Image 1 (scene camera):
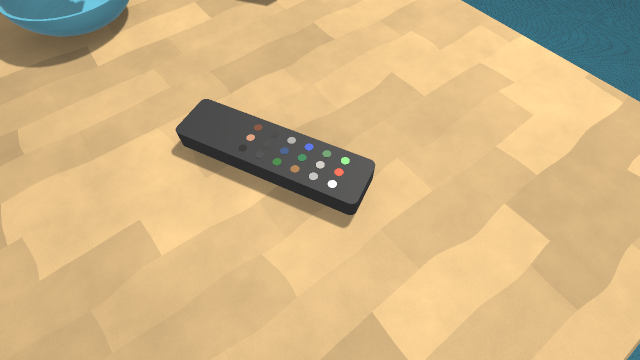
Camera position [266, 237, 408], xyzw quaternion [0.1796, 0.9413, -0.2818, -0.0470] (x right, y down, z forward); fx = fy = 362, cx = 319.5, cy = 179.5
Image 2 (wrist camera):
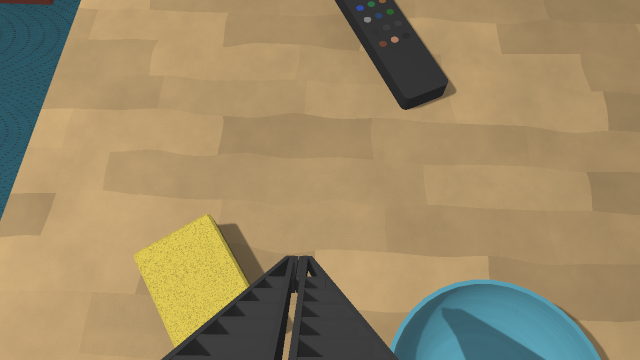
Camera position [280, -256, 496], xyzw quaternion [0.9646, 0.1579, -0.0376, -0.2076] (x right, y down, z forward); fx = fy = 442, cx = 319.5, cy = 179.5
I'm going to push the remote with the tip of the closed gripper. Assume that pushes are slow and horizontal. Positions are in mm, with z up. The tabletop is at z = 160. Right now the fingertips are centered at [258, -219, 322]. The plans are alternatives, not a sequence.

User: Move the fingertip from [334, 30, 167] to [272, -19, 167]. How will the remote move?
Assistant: It slides, and turns clockwise by about 25° (seen from above).

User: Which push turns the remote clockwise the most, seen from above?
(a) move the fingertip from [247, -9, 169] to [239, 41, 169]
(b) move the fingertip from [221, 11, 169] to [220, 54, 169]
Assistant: (b)

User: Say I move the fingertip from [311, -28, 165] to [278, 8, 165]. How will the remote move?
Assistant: It slides along with almost no turn.

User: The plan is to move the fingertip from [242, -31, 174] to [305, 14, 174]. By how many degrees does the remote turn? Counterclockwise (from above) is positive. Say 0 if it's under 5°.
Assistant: 26

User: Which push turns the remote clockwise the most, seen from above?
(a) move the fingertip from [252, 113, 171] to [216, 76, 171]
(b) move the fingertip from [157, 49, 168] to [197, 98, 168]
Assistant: (b)
